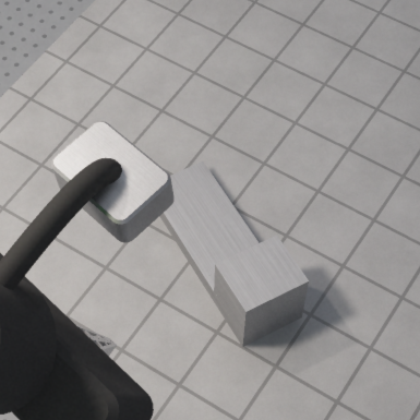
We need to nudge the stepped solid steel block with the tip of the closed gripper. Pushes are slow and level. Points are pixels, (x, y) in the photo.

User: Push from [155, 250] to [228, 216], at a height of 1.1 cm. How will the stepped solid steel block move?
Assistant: It slides, and turns clockwise by about 30° (seen from above).
